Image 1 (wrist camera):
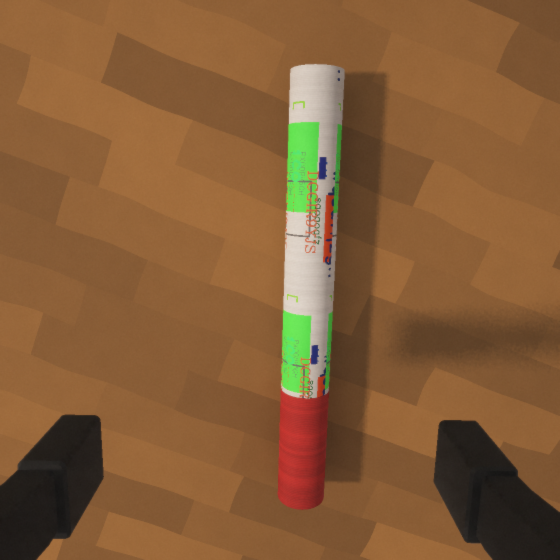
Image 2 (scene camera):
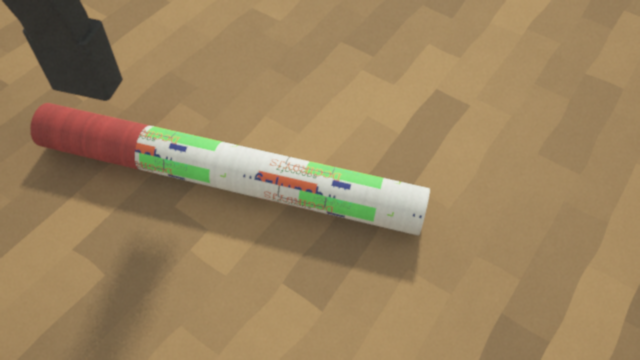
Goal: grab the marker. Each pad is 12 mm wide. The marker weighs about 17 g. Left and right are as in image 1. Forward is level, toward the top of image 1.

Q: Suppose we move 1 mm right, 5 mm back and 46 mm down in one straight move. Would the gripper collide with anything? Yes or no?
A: No

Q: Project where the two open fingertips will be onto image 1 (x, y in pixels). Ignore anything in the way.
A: (161, 382) and (389, 385)

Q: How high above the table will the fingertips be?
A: 23 mm
